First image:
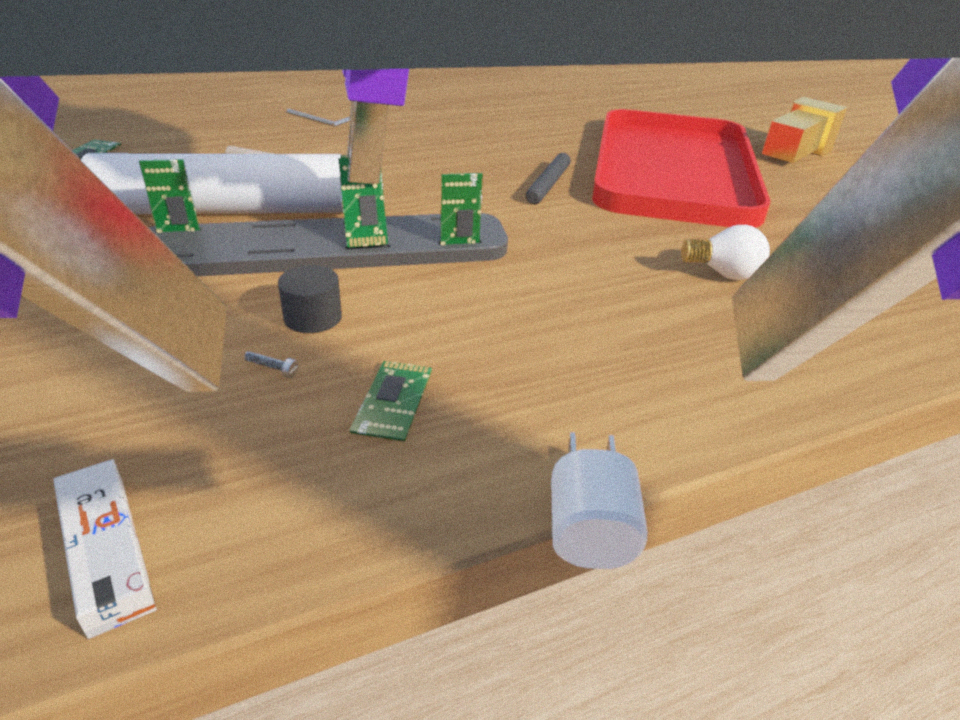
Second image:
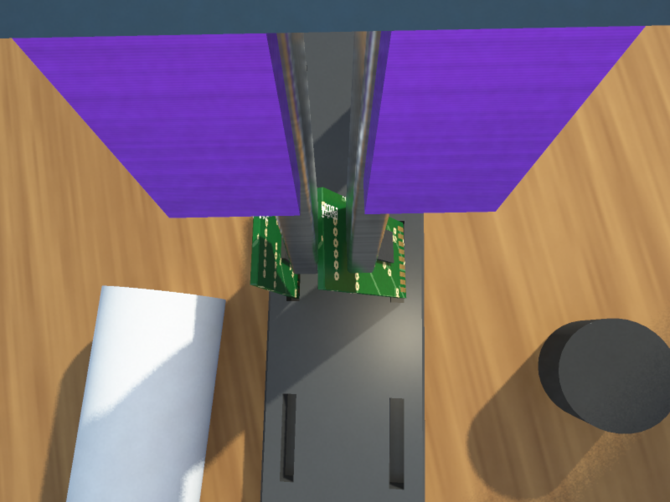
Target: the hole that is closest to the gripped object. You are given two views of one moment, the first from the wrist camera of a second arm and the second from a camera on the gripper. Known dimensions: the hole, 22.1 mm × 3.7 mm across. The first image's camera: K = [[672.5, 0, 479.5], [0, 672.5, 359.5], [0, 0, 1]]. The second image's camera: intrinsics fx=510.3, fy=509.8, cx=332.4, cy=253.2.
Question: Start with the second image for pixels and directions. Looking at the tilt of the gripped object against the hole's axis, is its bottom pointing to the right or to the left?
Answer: Right

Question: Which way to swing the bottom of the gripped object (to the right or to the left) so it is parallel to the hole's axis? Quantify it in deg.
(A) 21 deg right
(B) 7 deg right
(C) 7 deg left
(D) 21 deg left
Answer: D

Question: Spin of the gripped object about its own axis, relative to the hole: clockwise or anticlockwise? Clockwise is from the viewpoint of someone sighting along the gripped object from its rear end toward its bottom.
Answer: Anticlockwise

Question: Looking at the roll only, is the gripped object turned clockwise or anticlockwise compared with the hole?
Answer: Anticlockwise

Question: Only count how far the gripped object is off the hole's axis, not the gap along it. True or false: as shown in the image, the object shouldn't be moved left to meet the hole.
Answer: False

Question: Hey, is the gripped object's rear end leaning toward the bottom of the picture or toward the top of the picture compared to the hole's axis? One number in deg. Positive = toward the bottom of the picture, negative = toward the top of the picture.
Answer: 1

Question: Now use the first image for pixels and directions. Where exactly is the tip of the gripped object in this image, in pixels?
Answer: (367, 245)

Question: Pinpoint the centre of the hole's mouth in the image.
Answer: (367, 246)

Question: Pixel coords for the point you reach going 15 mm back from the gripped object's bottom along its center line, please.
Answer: (364, 214)

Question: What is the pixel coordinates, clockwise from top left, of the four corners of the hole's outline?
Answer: (345, 246), (389, 243), (390, 247), (345, 249)

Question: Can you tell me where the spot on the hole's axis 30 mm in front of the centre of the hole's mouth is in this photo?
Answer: (364, 189)

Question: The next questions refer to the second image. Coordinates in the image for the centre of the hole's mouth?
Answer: (397, 261)

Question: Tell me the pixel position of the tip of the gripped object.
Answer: (402, 260)

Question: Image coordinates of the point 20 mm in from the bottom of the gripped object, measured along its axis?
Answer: (369, 251)

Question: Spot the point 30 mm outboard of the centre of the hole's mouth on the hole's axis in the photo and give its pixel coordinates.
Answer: (394, 241)

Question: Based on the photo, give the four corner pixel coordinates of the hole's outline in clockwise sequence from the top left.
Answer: (390, 220), (404, 220), (404, 302), (390, 302)

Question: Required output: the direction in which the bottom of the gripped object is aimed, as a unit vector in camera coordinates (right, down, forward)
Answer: [0.49, 0.12, 0.86]

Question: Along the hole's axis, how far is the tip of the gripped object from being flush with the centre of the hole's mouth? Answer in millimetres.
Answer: 1.3 mm

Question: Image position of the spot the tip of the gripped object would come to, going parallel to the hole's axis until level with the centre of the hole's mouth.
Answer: (402, 261)

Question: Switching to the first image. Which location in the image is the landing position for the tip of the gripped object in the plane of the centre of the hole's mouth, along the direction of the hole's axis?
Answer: (368, 247)
